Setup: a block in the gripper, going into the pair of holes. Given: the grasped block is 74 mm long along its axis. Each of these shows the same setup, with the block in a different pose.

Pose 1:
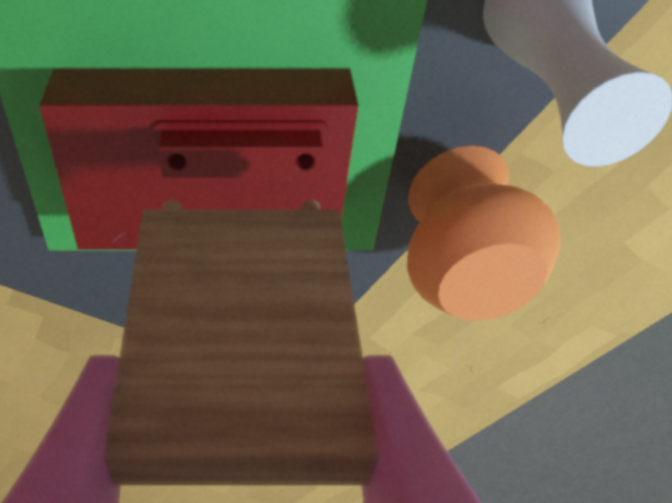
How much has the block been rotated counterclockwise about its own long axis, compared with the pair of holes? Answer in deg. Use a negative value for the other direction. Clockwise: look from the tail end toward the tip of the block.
0

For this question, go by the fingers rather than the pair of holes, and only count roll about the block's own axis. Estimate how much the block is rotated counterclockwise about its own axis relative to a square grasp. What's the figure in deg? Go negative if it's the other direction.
0

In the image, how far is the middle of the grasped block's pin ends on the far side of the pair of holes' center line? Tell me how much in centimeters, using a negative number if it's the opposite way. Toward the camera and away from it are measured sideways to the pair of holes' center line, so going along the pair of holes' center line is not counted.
0.00

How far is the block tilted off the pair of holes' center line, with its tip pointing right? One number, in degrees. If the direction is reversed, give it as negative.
0

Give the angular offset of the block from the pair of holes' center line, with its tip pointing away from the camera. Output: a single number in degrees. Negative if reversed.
0

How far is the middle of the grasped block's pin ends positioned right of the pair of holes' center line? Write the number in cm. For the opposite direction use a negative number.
0.00

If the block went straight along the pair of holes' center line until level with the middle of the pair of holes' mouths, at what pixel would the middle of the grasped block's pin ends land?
(241,162)

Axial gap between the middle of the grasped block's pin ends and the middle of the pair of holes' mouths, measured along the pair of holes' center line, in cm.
1.86 cm

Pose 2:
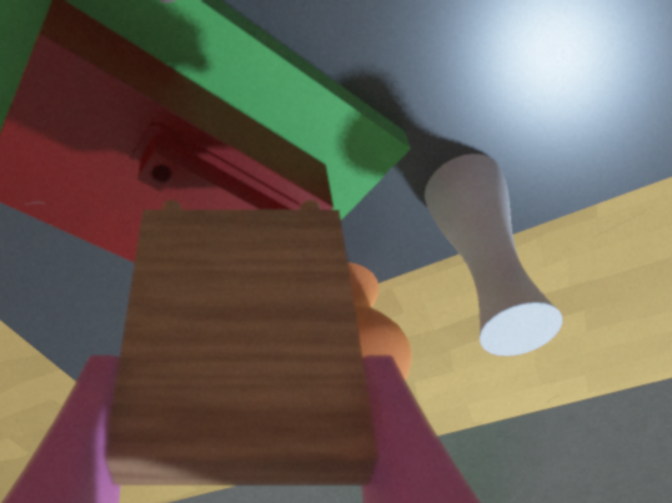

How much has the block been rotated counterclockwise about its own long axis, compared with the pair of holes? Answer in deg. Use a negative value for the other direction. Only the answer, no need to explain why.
+34

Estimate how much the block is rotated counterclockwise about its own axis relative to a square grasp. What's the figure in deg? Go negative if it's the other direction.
0

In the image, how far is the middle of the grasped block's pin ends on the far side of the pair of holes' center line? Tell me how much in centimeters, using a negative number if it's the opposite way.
-0.38

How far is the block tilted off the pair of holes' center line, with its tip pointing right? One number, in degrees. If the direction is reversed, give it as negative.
+1

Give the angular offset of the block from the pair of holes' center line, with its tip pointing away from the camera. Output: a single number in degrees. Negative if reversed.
+1

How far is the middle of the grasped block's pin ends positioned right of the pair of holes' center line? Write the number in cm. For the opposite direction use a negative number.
+0.51

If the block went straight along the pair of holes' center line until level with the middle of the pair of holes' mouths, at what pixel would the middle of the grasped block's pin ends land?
(240,192)

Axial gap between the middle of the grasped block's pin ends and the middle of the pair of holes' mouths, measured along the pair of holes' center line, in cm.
0.54 cm

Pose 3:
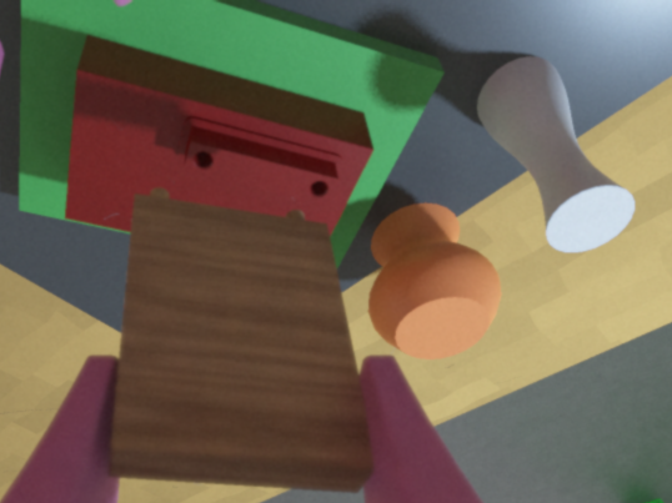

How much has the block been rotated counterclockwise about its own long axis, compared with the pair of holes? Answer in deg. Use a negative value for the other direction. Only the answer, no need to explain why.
+4

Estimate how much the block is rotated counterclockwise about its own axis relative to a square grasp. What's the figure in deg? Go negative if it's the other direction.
-13

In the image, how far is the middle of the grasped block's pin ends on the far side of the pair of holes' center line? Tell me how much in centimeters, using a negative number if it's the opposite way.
-0.77

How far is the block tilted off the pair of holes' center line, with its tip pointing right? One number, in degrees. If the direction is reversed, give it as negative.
-2

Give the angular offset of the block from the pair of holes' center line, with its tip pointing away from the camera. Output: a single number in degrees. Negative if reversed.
0

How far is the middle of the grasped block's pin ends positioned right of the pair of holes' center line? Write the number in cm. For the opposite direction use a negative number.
-0.90

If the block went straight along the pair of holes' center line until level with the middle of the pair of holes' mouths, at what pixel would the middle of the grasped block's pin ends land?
(228,151)

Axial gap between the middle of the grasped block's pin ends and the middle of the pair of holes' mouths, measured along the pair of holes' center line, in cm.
2.32 cm

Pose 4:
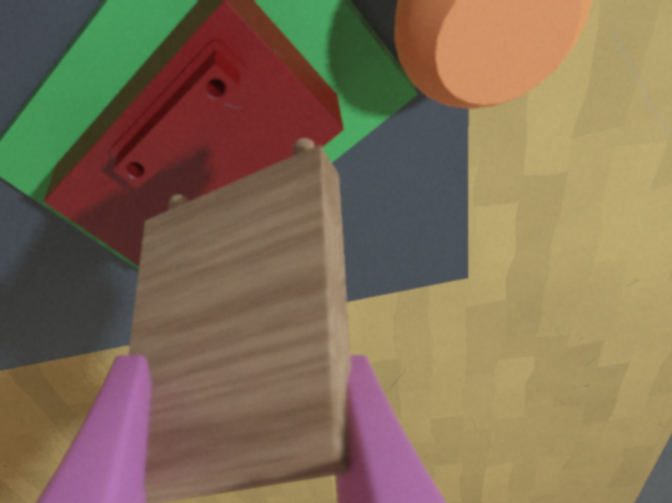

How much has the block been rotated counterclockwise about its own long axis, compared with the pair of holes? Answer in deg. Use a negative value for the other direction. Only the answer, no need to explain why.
-13

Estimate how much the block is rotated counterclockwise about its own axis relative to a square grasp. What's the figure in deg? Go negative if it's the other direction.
+31

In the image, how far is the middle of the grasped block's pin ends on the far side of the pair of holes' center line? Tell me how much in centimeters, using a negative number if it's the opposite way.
-0.92

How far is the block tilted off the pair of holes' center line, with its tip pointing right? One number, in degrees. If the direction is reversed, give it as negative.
0

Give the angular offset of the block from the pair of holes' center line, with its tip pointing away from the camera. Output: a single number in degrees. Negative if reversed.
-11

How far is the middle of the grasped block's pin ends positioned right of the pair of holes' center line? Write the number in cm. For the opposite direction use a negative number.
+1.66

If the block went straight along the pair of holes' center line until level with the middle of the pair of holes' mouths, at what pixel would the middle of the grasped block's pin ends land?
(238,105)

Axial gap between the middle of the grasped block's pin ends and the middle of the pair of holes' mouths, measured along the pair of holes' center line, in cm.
3.06 cm

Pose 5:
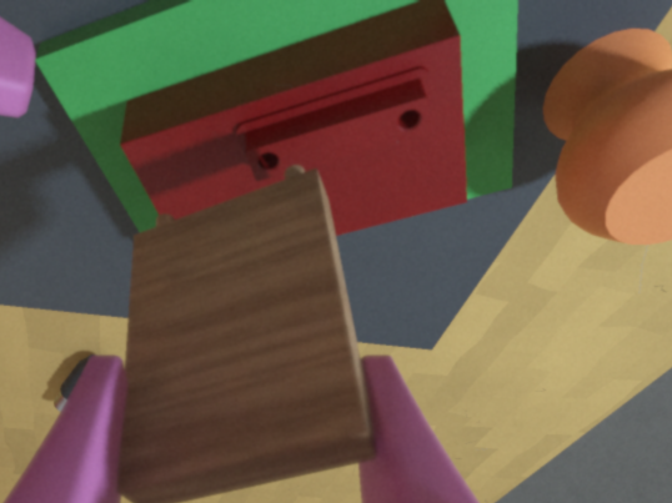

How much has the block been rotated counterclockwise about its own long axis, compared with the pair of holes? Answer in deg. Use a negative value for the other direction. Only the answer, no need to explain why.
+4

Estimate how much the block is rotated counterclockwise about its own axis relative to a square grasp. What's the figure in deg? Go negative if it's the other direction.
+22

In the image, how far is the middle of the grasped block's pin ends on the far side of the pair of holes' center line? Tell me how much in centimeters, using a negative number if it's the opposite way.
+0.59

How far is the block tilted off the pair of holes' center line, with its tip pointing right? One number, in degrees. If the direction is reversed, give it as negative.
-2

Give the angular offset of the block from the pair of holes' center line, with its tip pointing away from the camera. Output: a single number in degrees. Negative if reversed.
-1

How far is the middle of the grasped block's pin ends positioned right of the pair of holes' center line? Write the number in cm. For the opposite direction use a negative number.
-2.66

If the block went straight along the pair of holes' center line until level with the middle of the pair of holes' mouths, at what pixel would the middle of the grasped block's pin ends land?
(227,176)

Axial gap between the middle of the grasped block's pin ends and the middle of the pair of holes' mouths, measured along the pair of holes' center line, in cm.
0.76 cm

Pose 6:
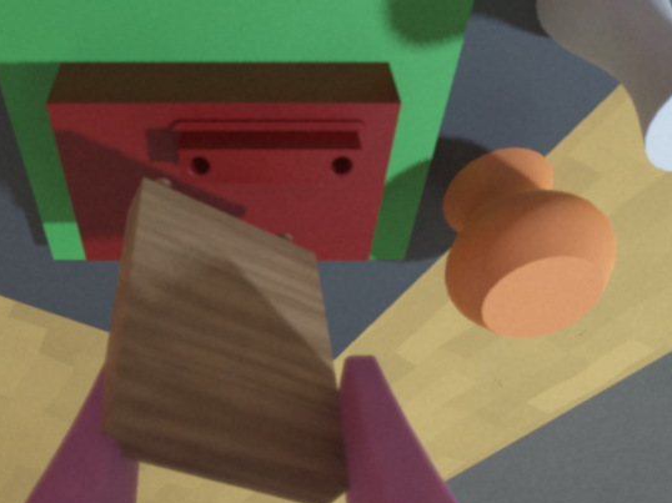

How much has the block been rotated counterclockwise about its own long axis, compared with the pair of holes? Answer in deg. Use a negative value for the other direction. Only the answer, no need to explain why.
-29

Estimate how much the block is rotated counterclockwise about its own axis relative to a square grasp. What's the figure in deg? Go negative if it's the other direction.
-29

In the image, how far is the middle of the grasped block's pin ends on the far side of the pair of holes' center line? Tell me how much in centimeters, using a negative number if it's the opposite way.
+1.06

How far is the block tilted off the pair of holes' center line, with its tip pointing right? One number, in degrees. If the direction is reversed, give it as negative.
-2

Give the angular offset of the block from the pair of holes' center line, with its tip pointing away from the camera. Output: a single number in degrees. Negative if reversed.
+2

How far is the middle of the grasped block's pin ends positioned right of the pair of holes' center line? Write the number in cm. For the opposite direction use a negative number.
-1.09

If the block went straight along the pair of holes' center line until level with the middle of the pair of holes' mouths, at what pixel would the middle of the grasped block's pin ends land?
(225,205)

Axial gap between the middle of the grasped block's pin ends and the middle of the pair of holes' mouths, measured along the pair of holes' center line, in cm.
0.33 cm

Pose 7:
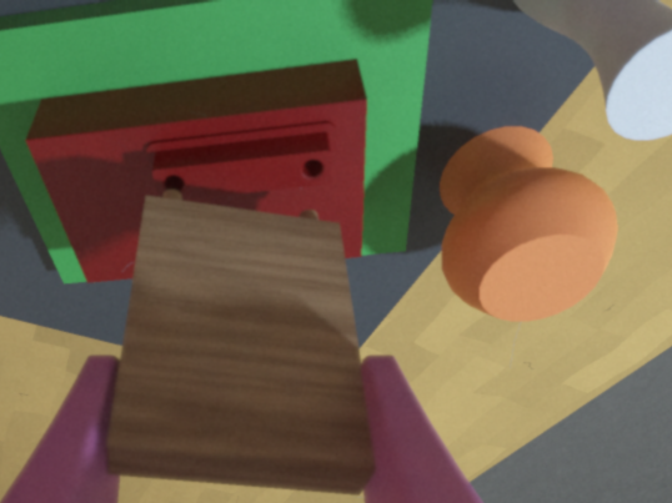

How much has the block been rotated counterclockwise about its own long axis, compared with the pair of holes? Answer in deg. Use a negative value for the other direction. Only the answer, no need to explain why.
-17

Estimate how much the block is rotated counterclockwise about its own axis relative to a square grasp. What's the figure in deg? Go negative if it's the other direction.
-10

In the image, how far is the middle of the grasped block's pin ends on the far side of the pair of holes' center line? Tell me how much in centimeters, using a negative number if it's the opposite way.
+0.56

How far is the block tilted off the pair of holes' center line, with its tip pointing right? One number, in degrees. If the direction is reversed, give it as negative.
0

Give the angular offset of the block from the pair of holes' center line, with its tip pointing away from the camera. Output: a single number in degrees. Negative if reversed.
0

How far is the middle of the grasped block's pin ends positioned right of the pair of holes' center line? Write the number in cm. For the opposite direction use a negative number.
-0.03

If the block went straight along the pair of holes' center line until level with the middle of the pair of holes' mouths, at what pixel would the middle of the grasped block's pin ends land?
(241,197)

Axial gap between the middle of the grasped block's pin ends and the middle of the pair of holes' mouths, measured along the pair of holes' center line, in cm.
0.37 cm

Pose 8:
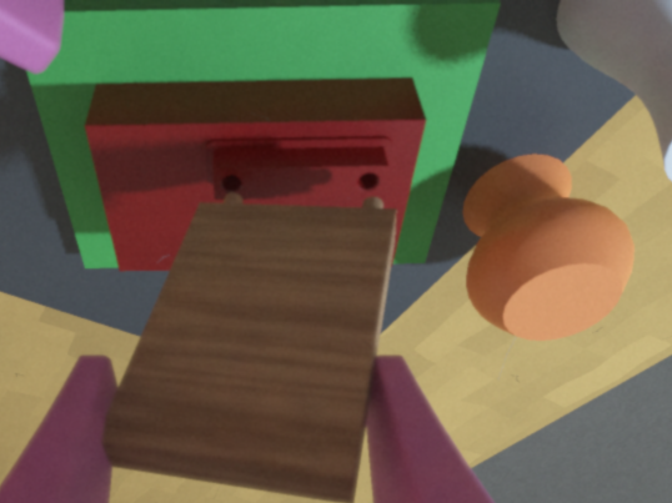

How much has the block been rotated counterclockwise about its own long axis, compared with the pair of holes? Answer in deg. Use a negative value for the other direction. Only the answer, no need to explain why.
+8

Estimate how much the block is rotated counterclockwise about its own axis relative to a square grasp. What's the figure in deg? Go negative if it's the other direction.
+9

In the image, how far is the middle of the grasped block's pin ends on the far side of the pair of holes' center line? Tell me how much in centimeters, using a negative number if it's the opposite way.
-0.01

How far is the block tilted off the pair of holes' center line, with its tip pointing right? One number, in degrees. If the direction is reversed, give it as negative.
+14

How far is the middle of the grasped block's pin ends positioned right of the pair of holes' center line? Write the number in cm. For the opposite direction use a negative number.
0.00

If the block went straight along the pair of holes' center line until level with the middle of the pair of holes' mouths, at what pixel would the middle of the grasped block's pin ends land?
(300,183)

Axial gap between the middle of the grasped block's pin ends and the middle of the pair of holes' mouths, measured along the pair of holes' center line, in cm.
0.71 cm
